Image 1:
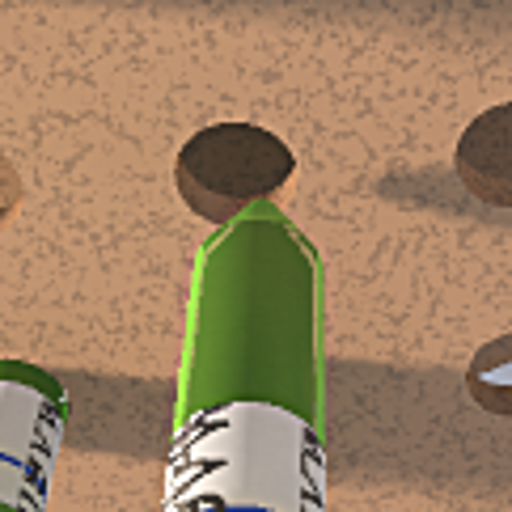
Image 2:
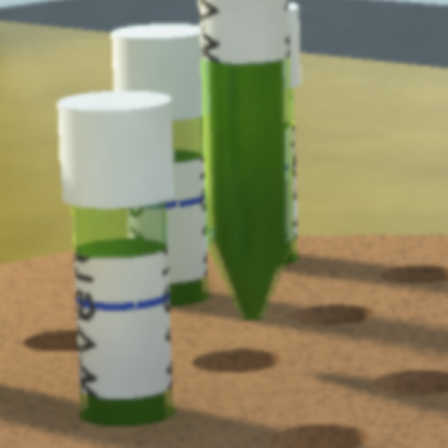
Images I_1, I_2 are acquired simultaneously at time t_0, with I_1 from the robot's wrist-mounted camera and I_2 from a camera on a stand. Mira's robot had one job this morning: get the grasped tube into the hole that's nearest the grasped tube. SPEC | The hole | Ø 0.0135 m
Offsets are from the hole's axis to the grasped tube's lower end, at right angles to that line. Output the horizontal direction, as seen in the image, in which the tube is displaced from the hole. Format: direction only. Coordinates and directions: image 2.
right
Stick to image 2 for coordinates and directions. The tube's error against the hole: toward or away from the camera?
Toward
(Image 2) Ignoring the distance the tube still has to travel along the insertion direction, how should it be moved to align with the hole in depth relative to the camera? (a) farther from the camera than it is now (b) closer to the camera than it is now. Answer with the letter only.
a
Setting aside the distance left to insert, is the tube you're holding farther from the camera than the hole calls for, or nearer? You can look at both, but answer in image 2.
Nearer
